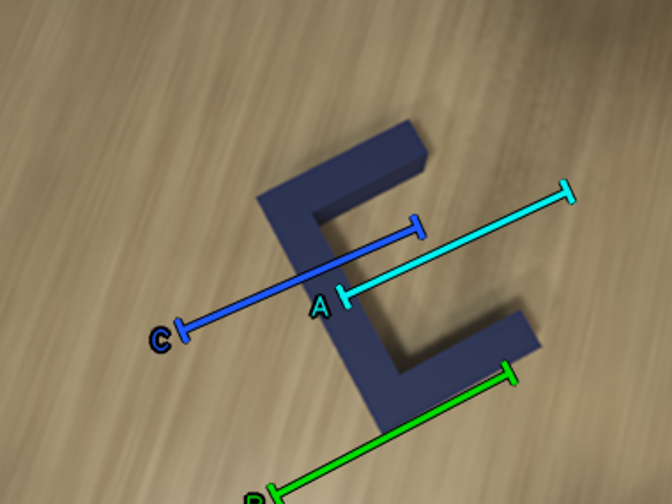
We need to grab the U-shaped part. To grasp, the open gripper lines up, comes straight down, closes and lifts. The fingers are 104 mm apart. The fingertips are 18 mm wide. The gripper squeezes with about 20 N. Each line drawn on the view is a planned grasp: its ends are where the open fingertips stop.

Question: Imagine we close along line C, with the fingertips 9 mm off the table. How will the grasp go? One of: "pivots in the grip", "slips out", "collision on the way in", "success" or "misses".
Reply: success
